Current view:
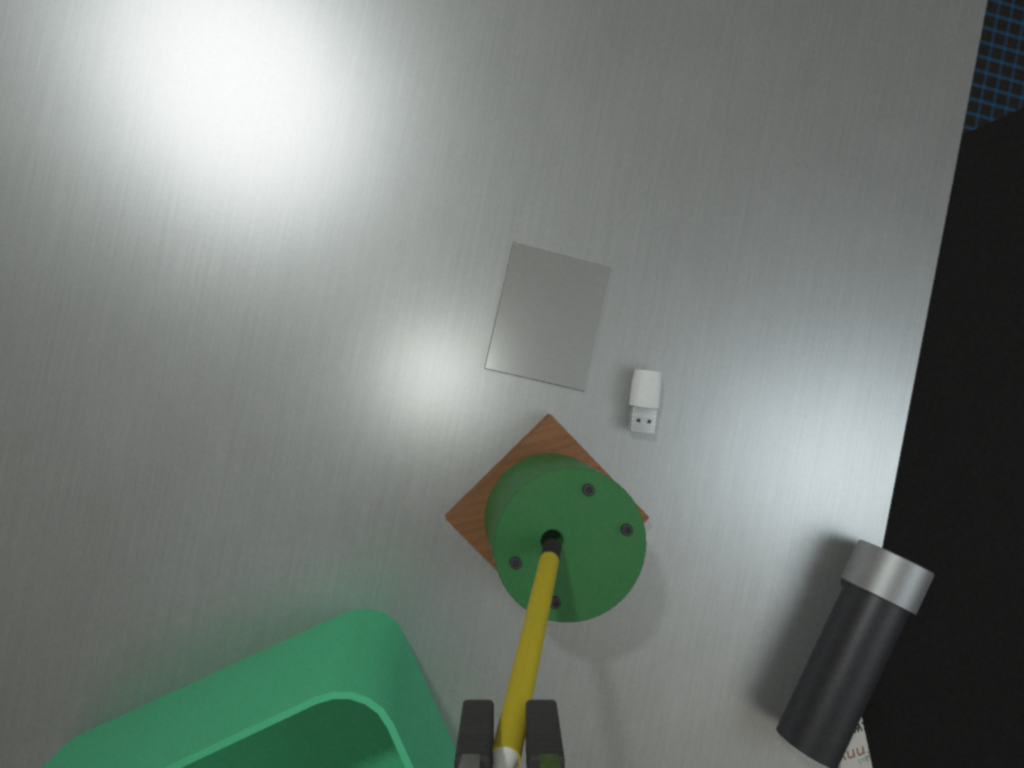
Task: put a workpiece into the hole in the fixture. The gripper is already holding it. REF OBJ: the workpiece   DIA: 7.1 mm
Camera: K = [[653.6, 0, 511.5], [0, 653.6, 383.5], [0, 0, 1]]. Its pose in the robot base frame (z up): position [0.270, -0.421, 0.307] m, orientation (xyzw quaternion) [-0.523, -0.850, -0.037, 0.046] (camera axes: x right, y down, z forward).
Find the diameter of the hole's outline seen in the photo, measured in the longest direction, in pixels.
23 px
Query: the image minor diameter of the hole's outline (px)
22 px
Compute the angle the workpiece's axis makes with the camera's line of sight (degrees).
28.4°
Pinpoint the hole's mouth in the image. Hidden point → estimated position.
(552, 541)
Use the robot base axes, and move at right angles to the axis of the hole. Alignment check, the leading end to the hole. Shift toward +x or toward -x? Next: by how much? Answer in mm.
-x, 1.2 mm
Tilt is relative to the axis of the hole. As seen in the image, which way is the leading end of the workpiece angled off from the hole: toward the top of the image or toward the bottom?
top
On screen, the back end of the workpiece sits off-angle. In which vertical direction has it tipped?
Down
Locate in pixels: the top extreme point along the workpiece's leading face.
(552, 539)
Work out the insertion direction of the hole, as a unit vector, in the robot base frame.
[0.00, 0.00, -1.00]
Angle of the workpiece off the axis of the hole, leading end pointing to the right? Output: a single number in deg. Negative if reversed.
16.1
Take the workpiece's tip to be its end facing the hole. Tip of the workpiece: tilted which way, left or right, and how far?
16.1° to the right
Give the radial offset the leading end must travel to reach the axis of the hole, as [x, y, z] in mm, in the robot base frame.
[-1.2, -0.1, 0.0]
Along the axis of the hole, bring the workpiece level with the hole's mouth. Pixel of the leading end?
(551, 544)
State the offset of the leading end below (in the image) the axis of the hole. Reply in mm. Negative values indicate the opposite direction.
1.1
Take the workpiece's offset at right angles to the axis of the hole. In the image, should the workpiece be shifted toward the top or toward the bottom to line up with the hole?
Toward the top
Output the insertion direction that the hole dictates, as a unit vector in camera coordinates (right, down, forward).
[-0.12, -0.01, 0.99]
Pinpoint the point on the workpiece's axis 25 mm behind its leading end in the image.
(544, 580)
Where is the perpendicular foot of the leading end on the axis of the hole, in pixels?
(553, 542)
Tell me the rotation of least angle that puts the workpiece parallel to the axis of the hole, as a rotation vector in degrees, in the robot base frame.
[-8, -19, 0]
